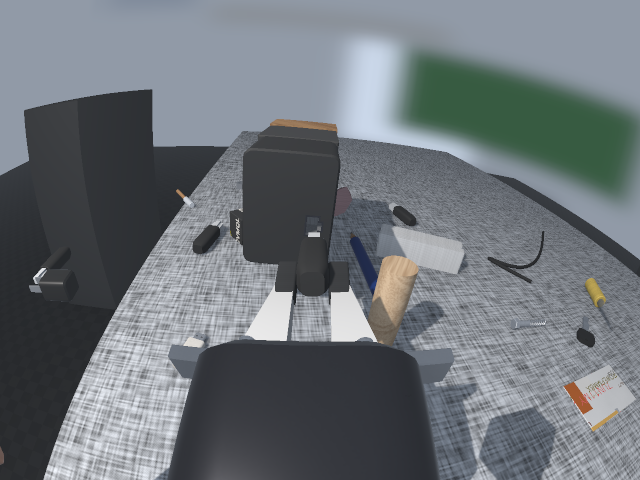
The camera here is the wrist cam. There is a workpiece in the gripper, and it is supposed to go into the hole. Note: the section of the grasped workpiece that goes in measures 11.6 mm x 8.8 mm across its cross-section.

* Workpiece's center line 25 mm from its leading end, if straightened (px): [313, 265]
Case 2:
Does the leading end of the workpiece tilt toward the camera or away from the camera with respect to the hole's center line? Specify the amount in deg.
11° away
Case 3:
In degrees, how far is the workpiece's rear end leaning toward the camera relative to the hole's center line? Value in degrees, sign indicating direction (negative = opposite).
11
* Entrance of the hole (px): [312, 226]
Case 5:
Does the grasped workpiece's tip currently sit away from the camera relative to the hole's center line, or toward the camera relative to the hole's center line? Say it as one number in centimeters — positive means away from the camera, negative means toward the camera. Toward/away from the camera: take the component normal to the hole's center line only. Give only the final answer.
0.40
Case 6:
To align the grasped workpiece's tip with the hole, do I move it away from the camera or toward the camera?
Toward
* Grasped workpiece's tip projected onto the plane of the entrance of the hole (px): [315, 232]
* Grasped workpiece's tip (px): [314, 241]
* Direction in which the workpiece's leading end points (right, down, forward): [-0.02, -0.30, 0.95]
